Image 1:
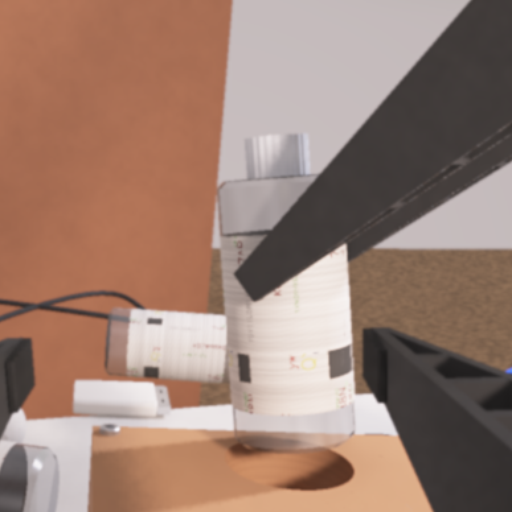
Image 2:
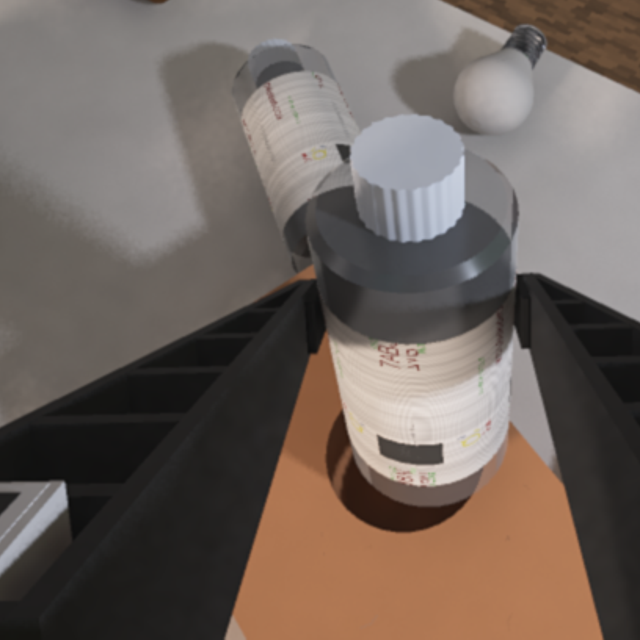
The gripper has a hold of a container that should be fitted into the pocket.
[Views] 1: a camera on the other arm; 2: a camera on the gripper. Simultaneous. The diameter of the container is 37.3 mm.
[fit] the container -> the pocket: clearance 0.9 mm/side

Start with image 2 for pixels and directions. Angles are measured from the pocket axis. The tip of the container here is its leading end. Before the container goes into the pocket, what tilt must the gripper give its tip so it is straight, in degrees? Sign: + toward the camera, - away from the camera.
-10.2°
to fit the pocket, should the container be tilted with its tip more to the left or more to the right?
right
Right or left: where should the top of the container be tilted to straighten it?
left
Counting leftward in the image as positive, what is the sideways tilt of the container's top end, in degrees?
-3.4°
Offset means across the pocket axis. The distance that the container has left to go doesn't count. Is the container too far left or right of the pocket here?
right
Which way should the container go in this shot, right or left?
It should go left.
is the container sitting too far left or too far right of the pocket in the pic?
too far right
